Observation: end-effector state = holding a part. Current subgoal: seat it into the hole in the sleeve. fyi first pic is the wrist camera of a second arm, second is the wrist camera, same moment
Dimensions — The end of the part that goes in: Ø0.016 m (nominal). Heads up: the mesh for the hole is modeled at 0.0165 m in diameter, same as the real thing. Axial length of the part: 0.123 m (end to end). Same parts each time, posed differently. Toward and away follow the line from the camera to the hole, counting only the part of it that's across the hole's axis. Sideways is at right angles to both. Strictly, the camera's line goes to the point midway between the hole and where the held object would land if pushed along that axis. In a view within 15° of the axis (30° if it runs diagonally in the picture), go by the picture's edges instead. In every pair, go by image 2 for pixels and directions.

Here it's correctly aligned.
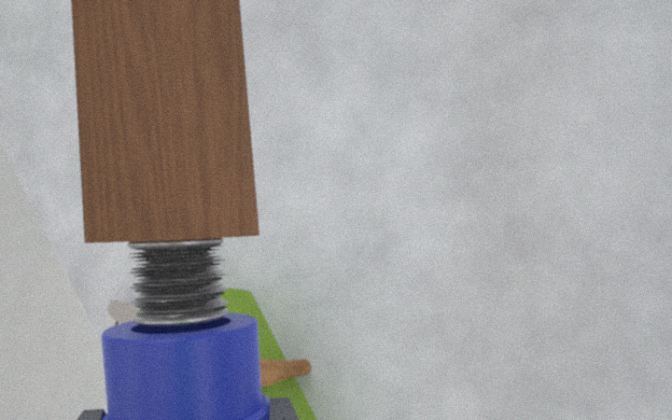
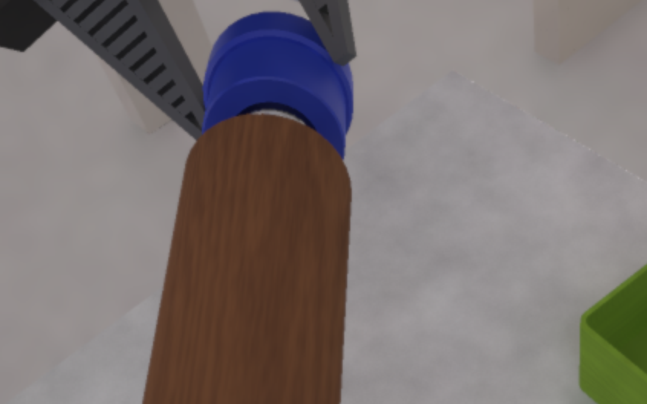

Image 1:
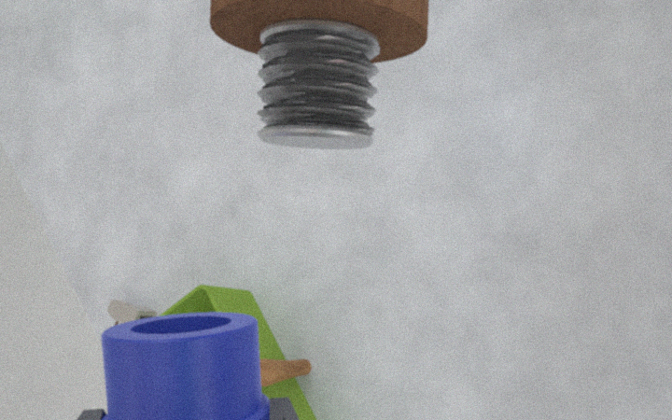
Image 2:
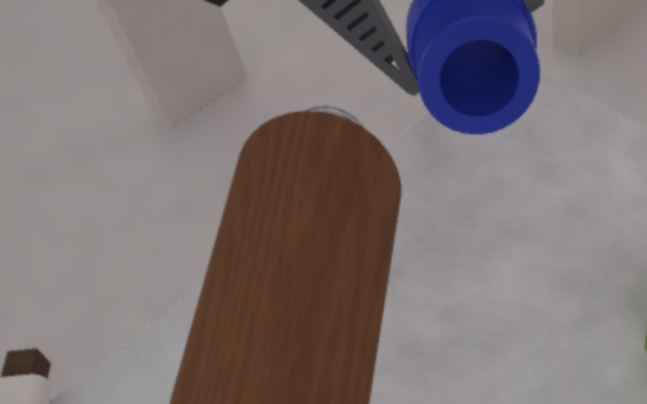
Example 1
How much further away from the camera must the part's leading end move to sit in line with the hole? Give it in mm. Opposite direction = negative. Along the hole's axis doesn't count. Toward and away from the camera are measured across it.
3.1
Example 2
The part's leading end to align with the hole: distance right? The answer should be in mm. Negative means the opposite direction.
30.0
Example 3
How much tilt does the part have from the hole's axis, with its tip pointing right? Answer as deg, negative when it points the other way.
6
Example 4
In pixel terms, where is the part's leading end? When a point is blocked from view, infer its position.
[329, 144]
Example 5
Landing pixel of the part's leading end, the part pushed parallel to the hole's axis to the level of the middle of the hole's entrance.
[331, 75]

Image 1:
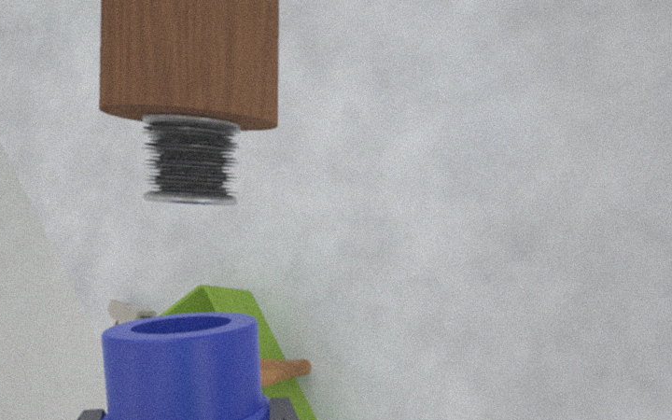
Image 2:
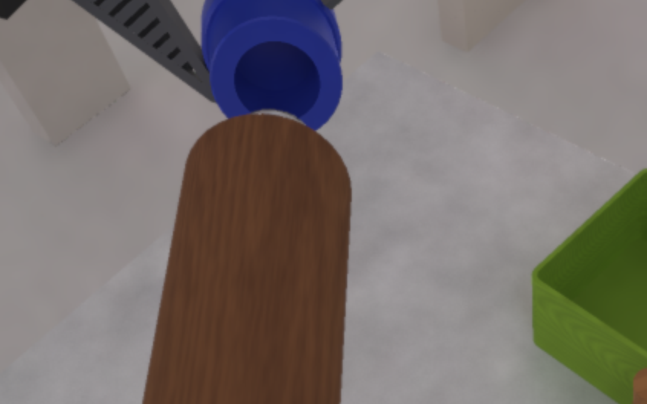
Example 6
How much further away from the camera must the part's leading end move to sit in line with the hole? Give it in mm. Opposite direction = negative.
-2.0
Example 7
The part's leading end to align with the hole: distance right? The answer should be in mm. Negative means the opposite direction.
2.1
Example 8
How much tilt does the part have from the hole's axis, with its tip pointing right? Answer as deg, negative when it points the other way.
7
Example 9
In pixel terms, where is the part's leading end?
[274, 147]
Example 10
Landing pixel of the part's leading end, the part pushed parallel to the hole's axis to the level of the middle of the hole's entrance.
[268, 93]

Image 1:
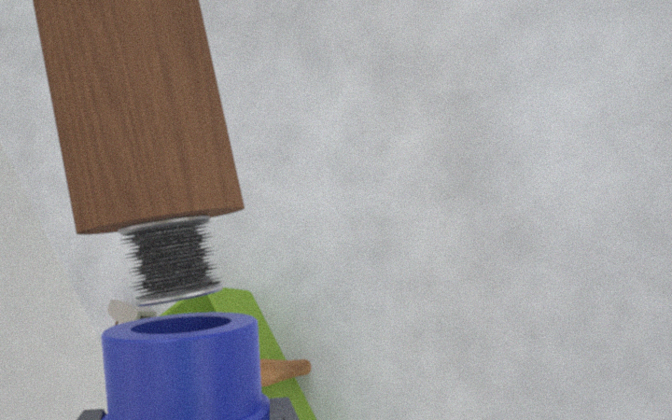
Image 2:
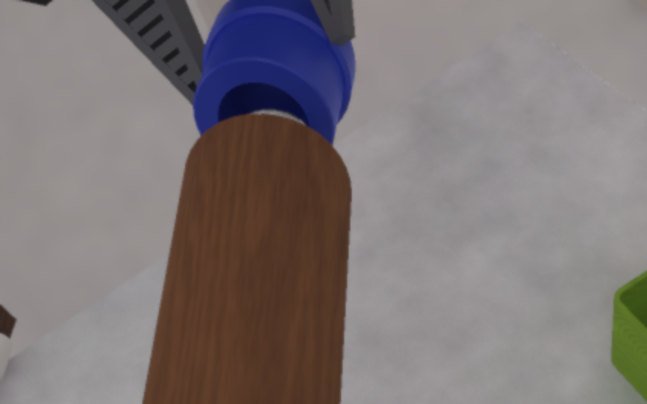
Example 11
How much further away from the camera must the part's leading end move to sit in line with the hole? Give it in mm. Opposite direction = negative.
-0.9
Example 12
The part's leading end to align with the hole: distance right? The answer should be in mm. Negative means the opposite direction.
-2.8
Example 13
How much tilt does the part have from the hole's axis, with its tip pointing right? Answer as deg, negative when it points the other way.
-5
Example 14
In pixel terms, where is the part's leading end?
[274, 147]
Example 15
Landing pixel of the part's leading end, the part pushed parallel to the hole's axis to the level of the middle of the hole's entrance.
[278, 134]
